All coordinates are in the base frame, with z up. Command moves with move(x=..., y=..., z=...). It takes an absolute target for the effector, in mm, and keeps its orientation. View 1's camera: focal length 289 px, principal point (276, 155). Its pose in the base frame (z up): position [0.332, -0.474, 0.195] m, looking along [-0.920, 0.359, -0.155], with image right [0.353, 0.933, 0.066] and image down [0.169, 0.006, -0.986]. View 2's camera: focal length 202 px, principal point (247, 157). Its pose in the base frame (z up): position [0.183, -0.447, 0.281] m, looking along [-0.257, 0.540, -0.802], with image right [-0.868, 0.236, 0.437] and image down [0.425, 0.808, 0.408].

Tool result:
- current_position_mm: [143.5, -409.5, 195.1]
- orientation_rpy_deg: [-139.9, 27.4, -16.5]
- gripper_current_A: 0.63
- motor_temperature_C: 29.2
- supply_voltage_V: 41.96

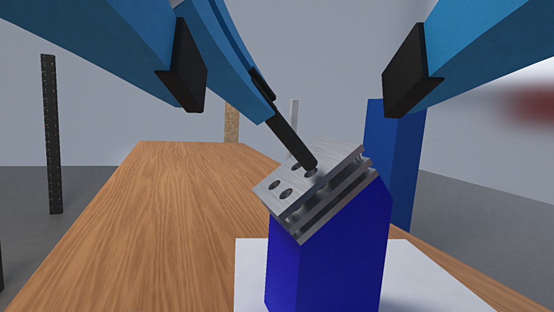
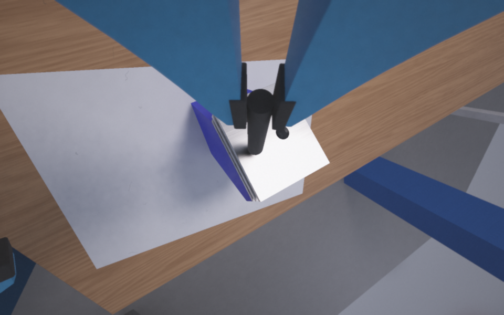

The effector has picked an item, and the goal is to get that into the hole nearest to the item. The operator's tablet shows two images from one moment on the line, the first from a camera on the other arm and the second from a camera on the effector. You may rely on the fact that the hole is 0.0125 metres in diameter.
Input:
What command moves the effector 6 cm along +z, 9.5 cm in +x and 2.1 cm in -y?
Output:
move(x=238.5, y=-430.5, z=255.1)
